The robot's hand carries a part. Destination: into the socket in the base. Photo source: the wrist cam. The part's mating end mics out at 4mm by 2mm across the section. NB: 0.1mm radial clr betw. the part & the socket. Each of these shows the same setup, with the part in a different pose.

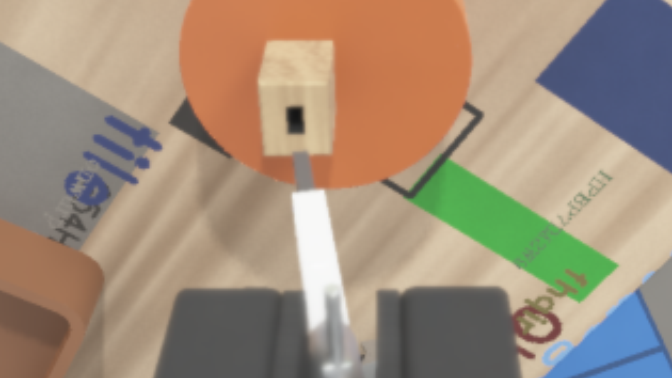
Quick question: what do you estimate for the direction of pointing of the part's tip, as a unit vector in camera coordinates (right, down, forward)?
[-0.15, -0.50, 0.85]

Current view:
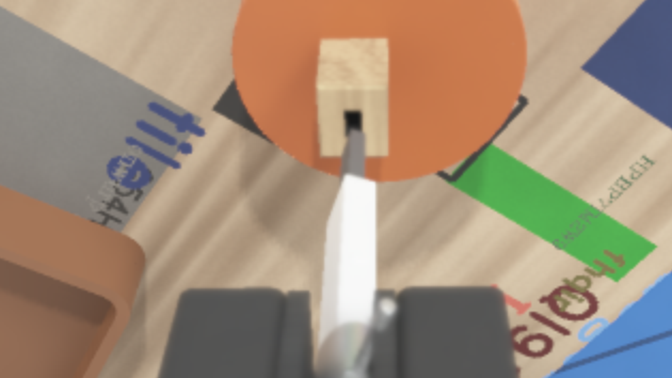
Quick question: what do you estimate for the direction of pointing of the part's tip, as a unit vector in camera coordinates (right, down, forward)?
[0.00, -0.57, 0.82]

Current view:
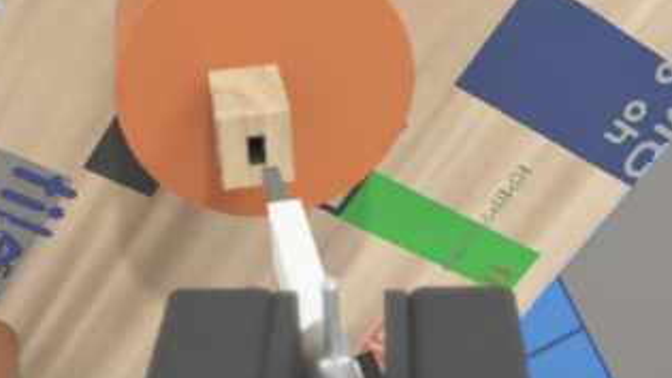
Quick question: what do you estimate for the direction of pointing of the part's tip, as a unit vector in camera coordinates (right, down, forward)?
[-0.23, -0.45, 0.86]

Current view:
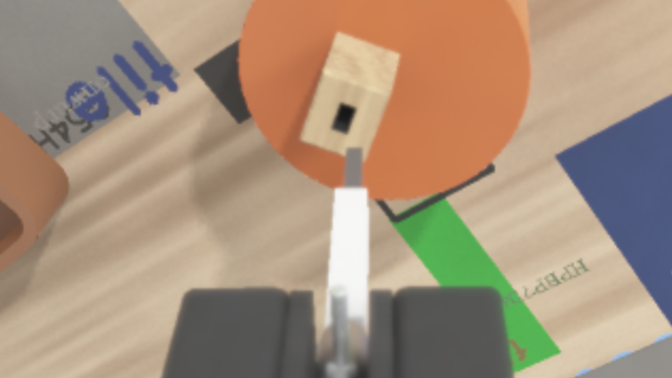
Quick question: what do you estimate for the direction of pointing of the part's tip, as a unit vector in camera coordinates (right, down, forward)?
[0.00, -0.52, 0.86]

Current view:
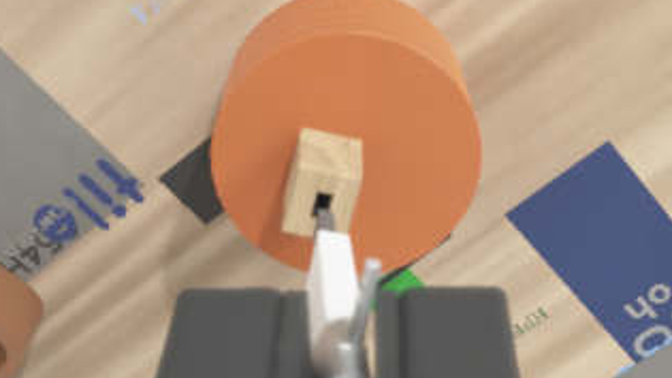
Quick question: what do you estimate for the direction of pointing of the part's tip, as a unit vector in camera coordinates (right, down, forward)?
[-0.09, -0.30, 0.95]

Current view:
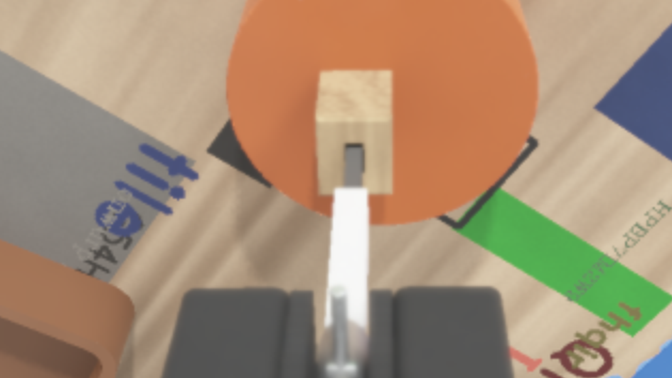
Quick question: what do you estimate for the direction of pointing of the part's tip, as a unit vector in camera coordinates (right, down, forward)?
[0.00, -0.52, 0.86]

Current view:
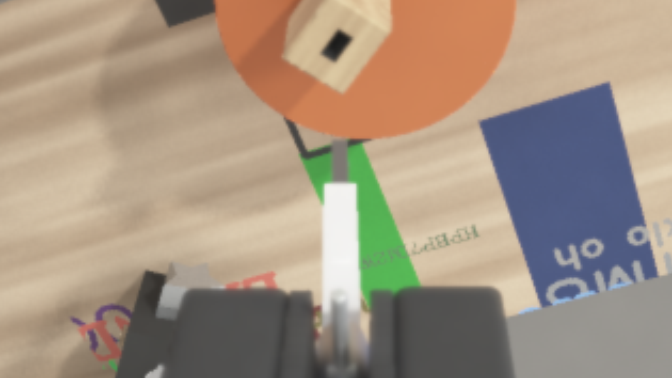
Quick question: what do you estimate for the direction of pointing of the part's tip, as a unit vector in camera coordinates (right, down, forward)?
[-0.04, -0.54, 0.84]

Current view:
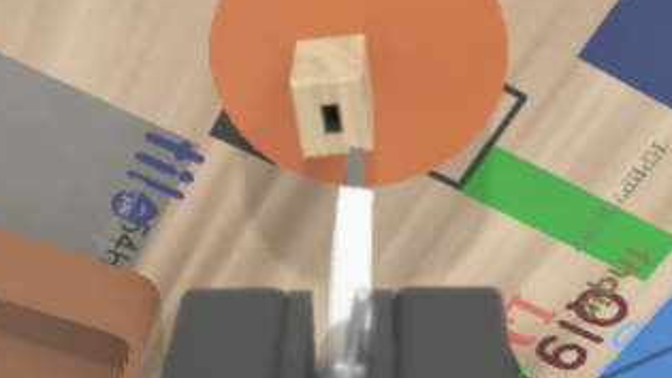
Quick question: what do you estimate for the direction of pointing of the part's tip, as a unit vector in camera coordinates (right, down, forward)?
[0.00, -0.52, 0.86]
